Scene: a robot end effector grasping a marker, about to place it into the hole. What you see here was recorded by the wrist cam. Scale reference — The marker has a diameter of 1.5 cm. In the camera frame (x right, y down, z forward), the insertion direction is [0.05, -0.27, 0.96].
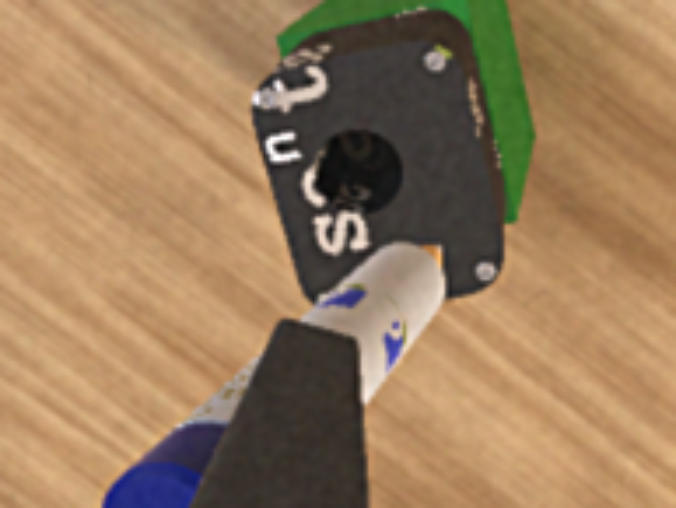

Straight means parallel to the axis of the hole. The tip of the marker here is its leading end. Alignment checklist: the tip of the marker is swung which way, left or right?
right
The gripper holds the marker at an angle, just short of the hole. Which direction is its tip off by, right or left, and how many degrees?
Right, 11 degrees
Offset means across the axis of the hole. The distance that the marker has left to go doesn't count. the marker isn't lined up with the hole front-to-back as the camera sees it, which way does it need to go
forward, toward the camera
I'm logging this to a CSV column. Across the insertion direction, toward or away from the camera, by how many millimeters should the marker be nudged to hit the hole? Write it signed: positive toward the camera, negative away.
1.4
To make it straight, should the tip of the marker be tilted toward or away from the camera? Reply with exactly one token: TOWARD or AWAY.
TOWARD
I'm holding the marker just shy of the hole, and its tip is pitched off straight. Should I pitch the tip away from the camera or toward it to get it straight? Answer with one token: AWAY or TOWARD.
TOWARD
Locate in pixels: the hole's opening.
(358, 172)
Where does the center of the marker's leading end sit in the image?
(437, 248)
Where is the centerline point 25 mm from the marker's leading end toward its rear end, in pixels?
(405, 282)
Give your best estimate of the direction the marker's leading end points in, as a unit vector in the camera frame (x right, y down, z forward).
[0.22, -0.12, 0.97]
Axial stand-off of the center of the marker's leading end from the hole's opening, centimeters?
2.67 cm
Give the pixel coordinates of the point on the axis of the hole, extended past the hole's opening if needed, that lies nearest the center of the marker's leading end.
(340, 213)
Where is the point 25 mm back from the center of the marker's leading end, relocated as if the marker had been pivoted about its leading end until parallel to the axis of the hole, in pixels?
(428, 302)
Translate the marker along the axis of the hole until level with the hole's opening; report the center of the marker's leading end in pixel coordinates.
(444, 203)
